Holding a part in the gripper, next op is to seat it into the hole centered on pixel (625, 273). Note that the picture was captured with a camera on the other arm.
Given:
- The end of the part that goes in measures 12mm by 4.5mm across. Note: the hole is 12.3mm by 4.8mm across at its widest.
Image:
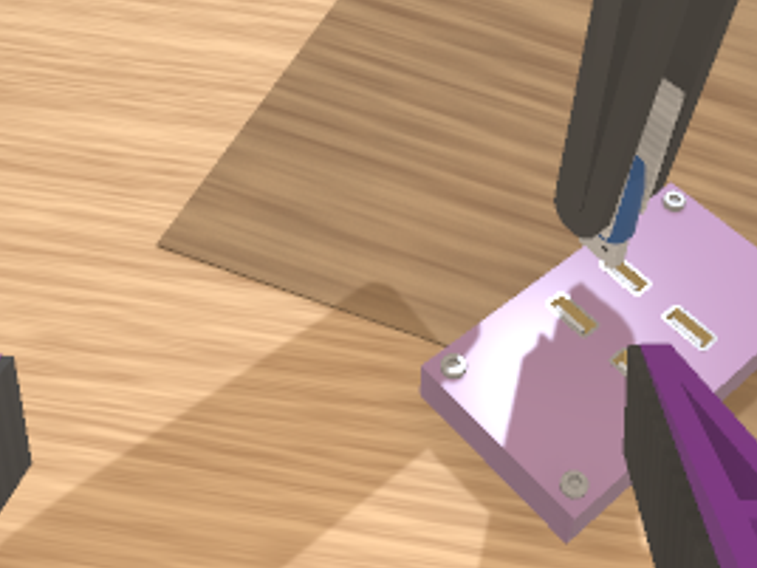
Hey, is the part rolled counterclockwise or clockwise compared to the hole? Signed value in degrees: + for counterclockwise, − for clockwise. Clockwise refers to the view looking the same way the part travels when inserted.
-2
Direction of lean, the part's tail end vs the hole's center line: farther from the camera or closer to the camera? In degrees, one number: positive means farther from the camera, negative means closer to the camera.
-3
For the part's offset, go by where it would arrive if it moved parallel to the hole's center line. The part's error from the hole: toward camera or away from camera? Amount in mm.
Toward camera, 4.5 mm.
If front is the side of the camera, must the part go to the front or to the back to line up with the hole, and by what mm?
To the back, 4.5 mm.
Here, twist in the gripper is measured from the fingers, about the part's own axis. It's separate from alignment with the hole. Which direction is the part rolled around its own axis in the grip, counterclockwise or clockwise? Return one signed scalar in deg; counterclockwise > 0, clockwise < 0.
-2
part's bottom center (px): [601, 251]
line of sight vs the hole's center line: 39°
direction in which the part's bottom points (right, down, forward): [-0.02, 0.62, 0.78]
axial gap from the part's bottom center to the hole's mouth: 11.9 mm
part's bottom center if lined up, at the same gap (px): [633, 245]
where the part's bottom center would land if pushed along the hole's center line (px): [594, 279]
